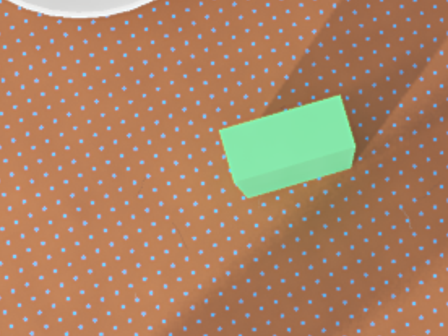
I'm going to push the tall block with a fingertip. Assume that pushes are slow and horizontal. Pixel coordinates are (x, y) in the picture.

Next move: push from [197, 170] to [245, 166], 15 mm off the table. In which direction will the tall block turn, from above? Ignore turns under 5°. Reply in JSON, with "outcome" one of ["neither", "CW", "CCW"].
{"outcome": "neither"}
